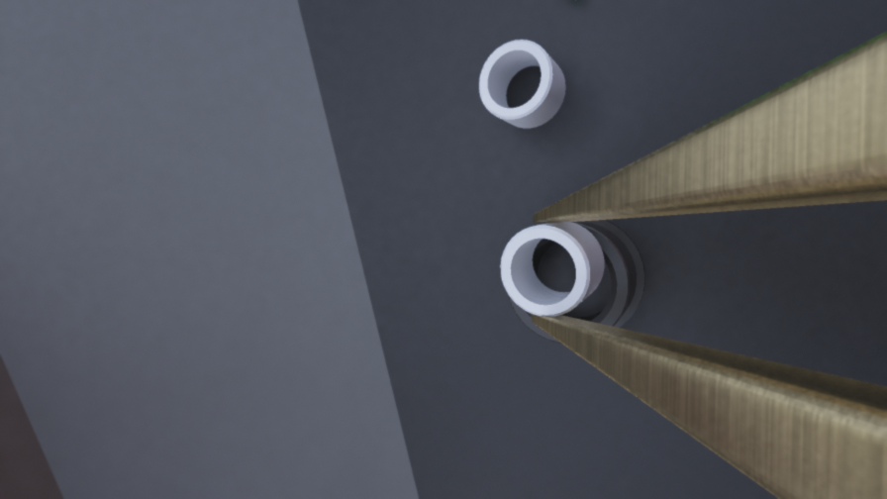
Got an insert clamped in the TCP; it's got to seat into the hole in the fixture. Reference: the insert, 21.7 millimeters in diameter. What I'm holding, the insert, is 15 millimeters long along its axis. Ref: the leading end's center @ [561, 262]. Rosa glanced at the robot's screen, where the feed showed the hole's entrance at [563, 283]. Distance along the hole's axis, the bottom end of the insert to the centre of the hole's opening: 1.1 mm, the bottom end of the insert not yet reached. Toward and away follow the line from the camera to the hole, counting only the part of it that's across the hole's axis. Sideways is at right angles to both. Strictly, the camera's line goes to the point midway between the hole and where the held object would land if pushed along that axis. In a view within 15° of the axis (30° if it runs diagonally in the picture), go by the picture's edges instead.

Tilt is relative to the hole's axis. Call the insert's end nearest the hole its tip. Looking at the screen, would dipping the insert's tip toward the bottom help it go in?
Yes
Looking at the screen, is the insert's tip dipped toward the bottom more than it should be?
No
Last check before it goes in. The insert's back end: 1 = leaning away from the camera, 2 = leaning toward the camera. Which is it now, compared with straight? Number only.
1
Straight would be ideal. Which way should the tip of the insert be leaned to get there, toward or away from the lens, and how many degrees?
Away from the lens, 4°
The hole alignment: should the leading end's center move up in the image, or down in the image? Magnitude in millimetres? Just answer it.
Down, 5.3 mm
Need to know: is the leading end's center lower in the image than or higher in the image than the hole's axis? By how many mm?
Higher, 5.3 mm
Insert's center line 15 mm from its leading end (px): [542, 271]
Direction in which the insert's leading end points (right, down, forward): [0.52, -0.12, 0.85]
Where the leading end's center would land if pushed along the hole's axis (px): [562, 262]
